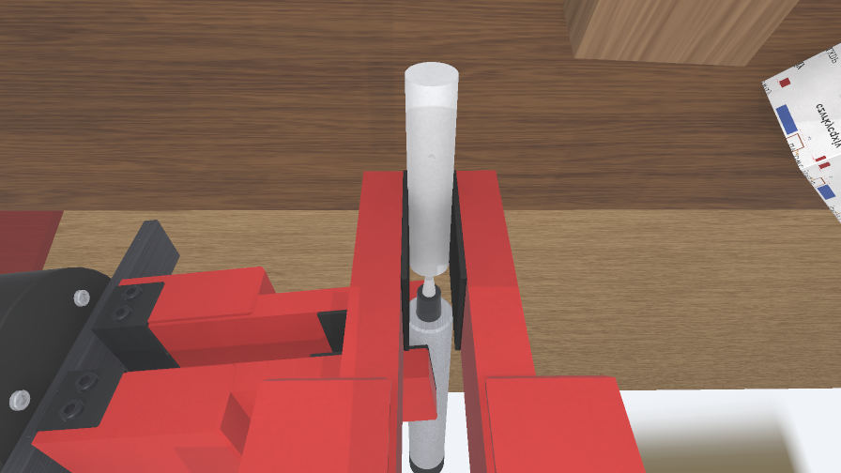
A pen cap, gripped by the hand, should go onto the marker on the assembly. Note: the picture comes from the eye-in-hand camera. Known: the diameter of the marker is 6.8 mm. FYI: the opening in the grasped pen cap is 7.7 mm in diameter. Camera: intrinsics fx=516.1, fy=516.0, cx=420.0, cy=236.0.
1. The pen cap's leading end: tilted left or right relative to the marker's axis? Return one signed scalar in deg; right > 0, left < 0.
0
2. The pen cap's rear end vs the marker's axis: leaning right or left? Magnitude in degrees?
0 degrees
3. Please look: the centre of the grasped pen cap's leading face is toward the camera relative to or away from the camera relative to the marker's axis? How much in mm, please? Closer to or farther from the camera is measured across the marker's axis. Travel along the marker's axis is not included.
away, 0.3 mm
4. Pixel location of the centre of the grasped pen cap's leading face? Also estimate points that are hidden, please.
(429, 262)
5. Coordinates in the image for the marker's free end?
(429, 277)
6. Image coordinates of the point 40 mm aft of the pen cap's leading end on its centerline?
(431, 115)
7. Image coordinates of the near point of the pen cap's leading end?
(428, 277)
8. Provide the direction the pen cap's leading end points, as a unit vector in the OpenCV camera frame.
[0.00, 0.73, 0.69]
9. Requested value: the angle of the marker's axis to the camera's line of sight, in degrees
42 degrees
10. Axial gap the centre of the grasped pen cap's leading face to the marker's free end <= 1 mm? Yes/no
no
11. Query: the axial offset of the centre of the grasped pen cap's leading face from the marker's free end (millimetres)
4.9 mm
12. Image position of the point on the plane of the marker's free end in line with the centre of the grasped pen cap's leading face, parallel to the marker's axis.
(429, 276)
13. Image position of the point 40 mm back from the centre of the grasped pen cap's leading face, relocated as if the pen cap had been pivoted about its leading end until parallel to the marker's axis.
(431, 115)
